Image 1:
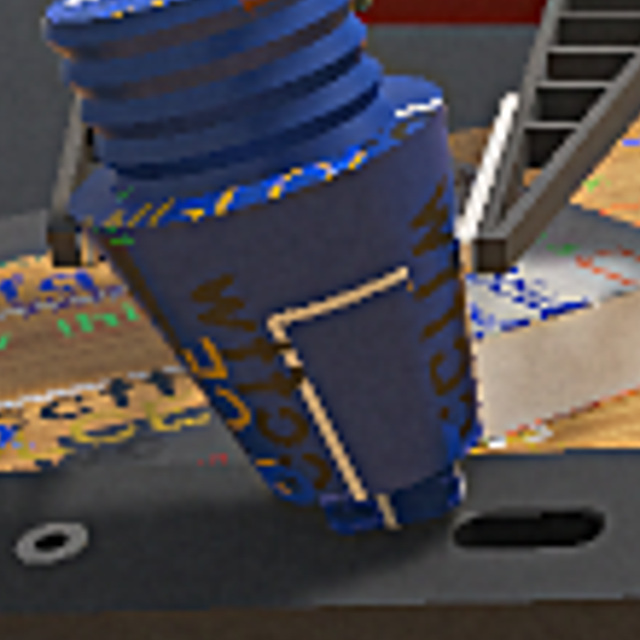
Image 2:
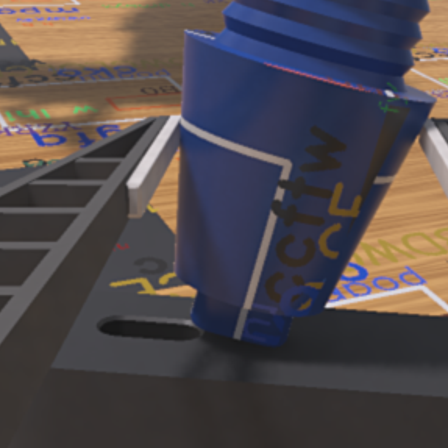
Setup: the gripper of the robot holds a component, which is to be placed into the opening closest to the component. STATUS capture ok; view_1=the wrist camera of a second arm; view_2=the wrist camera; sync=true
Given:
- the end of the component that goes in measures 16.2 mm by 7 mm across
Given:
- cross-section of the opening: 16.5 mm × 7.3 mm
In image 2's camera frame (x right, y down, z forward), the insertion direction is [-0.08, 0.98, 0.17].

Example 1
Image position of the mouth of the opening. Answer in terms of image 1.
(526, 527)

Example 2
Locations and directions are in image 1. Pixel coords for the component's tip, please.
(398, 509)

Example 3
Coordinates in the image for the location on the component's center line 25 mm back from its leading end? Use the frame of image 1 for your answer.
(321, 317)

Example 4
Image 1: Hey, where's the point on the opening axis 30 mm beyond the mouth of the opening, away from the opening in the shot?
(492, 282)

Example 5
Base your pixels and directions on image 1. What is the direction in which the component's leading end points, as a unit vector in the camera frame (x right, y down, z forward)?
[0.29, 0.83, 0.48]

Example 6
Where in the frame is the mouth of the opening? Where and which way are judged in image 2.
(150, 327)

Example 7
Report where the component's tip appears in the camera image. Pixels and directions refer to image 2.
(237, 330)

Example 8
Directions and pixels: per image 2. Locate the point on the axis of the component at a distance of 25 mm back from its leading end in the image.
(277, 185)

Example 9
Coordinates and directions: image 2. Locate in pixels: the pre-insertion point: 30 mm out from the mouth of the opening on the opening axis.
(160, 150)

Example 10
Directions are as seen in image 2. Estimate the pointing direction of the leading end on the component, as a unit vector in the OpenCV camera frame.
[-0.26, 0.95, 0.15]

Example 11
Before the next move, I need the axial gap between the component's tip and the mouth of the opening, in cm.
0.16

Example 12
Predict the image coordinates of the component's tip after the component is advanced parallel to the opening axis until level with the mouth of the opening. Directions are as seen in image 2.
(237, 339)

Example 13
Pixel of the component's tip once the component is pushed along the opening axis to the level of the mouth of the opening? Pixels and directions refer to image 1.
(400, 521)

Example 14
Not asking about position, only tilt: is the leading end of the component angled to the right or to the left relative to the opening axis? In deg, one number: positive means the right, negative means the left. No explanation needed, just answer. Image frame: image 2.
-11

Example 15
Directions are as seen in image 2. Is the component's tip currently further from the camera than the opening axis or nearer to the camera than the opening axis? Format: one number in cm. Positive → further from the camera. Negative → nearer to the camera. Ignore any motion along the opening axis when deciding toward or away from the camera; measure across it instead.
-0.33

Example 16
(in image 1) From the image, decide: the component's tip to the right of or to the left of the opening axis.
left
